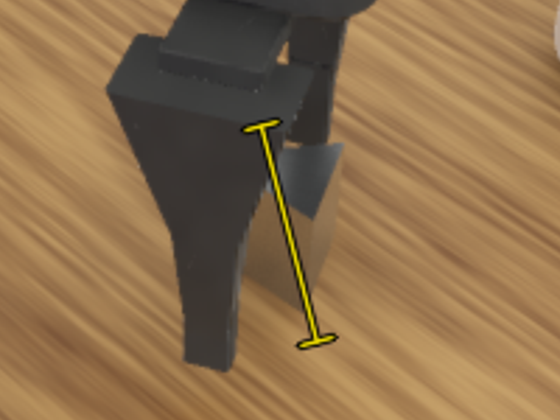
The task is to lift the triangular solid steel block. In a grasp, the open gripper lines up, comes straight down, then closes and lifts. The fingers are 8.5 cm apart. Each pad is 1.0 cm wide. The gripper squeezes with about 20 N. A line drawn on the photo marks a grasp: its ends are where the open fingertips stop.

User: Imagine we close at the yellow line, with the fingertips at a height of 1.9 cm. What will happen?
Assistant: It's held firmly, and lifts cleanly.
